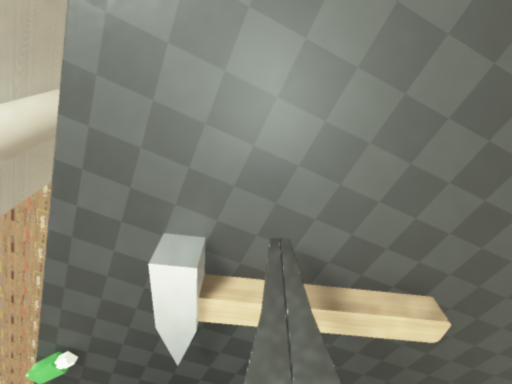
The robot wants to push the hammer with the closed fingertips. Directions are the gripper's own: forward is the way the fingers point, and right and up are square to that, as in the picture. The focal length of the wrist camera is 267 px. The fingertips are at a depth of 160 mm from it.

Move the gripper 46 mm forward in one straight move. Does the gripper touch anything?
Yes.
